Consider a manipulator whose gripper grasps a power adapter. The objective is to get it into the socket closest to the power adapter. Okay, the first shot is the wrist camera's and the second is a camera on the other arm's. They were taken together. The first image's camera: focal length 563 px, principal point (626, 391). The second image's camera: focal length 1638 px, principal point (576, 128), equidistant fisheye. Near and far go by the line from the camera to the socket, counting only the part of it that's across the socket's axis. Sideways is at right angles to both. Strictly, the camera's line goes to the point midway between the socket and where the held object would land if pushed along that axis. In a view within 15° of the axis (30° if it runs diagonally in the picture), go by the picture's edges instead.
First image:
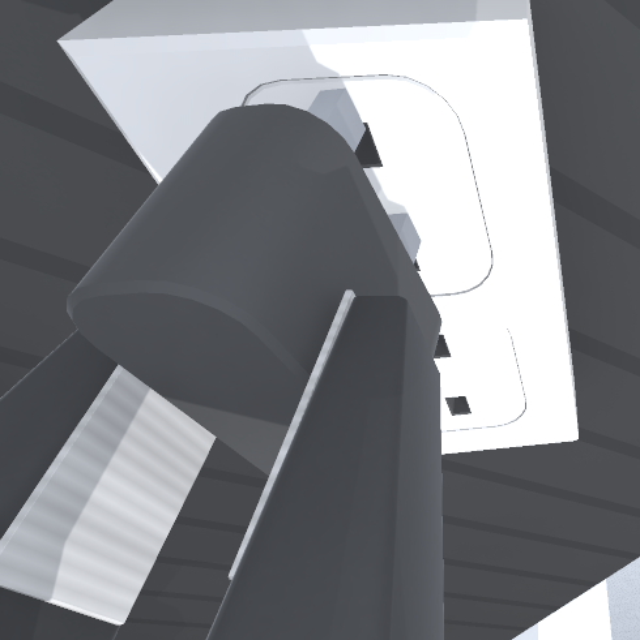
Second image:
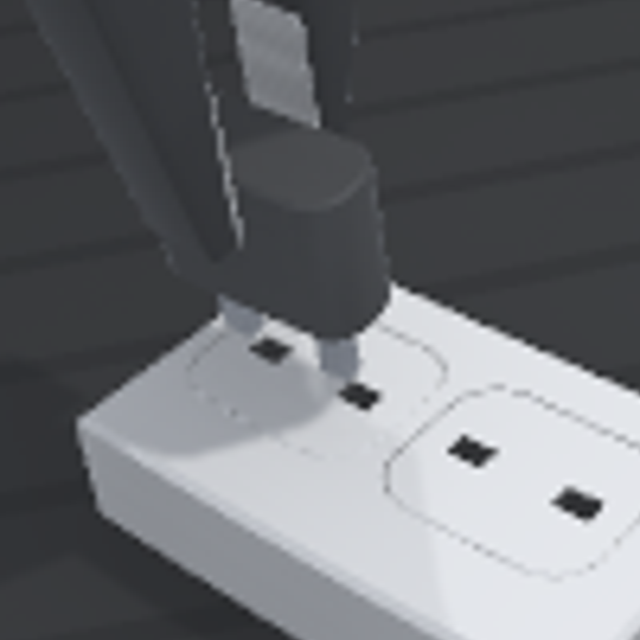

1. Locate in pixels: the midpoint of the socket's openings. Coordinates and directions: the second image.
(314, 372)
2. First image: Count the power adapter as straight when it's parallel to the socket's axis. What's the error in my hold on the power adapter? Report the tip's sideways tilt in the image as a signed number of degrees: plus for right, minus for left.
4°
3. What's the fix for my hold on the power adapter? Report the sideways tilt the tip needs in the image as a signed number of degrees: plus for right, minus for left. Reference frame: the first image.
-4°
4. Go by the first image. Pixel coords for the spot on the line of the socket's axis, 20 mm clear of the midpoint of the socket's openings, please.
(362, 277)
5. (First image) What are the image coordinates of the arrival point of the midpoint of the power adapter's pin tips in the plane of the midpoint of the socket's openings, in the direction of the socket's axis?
(378, 169)
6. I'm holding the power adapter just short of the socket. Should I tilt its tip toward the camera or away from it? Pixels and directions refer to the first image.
Away from the camera.
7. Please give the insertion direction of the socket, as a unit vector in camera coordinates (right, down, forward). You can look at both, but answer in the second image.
[0.01, 0.85, 0.53]
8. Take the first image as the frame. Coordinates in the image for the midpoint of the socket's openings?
(381, 206)
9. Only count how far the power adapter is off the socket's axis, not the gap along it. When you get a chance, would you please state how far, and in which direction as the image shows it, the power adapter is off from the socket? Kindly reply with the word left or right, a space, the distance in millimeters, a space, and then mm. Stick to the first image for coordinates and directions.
left 2.1 mm
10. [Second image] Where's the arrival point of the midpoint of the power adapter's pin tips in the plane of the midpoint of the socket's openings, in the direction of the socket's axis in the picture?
(293, 353)
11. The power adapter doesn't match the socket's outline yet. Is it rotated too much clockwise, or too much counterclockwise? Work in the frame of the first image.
It's rotated too much counterclockwise.
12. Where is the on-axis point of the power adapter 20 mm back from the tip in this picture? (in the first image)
(342, 252)
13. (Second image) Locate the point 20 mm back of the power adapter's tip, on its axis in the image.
(276, 271)
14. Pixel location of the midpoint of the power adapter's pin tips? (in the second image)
(292, 348)
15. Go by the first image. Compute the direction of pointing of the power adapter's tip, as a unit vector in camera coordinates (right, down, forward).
[0.00, -0.81, 0.58]
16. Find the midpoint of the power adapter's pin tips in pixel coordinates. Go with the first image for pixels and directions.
(377, 173)
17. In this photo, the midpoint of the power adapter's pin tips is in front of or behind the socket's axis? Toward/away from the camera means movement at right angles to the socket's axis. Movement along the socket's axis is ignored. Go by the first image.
in front
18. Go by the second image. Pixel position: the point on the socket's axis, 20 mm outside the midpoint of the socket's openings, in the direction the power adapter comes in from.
(302, 284)
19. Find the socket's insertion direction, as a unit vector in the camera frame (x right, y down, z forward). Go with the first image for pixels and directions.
[-0.12, -0.77, 0.63]
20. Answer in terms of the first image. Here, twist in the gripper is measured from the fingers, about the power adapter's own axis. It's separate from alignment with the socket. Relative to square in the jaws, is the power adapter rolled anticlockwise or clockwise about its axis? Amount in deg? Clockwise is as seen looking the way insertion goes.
6° anticlockwise
